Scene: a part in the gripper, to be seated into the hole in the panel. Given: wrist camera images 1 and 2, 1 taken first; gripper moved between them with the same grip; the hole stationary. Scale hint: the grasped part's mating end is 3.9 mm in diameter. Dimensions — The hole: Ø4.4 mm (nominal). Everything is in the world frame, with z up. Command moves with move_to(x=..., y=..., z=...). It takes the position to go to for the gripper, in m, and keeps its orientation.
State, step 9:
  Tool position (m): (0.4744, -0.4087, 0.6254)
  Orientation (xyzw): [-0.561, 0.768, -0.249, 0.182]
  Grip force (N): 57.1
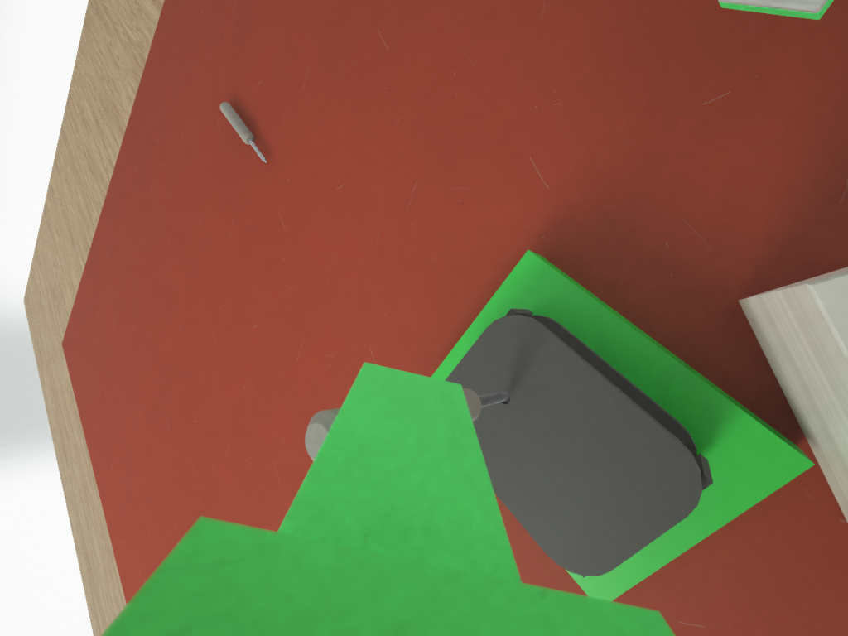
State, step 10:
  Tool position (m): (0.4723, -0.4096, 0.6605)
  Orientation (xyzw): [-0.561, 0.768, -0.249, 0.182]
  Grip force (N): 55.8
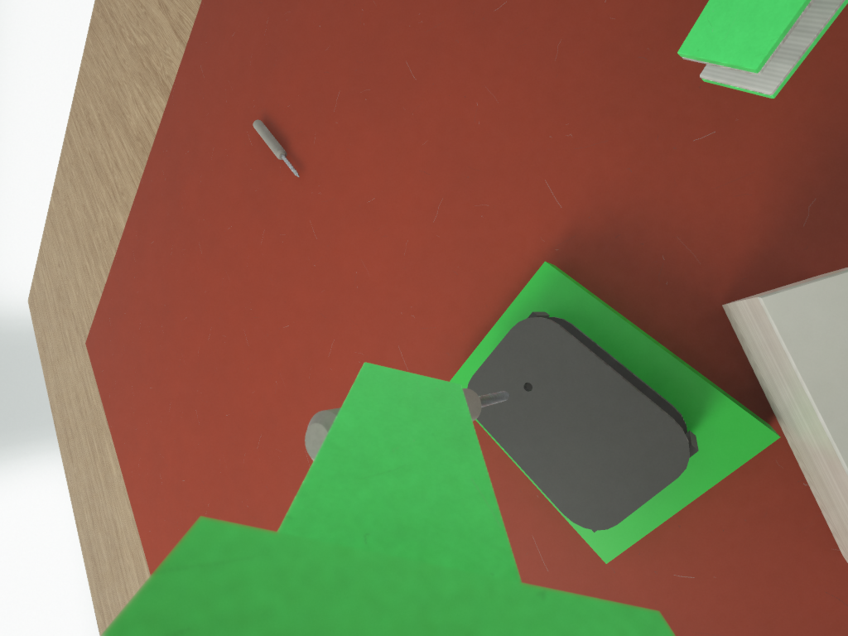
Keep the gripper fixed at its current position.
move_to(x=0.4723, y=-0.4096, z=0.6605)
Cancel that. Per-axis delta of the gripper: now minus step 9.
(-0.0021, -0.0009, 0.0351)
